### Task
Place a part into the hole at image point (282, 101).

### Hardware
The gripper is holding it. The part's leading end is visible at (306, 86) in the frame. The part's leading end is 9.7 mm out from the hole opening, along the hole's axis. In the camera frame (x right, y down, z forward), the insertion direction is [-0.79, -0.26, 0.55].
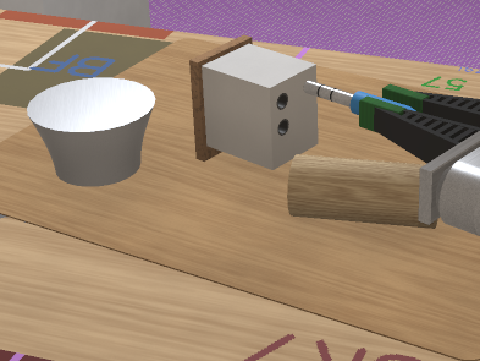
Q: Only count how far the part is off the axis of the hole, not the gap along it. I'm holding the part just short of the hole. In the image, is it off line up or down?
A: up

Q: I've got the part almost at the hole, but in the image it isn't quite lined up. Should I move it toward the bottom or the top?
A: bottom

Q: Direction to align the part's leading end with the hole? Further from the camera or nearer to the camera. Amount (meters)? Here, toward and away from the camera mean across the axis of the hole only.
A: 0.0012 m nearer
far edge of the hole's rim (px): (286, 102)
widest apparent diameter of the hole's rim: 14 px
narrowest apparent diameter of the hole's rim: 8 px
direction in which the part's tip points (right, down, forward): [-0.79, -0.26, 0.55]
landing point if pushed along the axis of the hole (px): (290, 81)
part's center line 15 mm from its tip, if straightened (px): (331, 94)
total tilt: 0°
